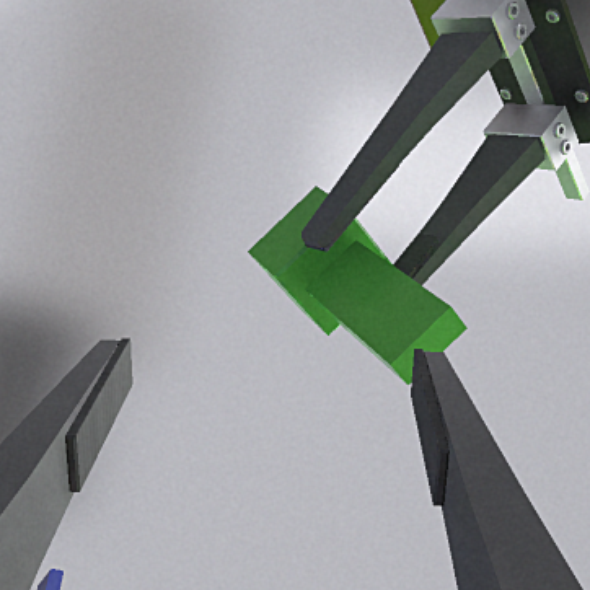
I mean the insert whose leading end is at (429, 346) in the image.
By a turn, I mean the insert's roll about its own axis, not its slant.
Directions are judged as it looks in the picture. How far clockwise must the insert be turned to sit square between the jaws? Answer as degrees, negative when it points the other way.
5

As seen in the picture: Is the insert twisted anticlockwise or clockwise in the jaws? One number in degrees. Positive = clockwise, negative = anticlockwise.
-5

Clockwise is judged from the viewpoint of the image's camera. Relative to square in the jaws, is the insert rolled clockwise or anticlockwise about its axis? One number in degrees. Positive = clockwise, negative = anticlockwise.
-5

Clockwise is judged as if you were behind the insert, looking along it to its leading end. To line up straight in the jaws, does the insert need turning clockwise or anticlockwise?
Anticlockwise
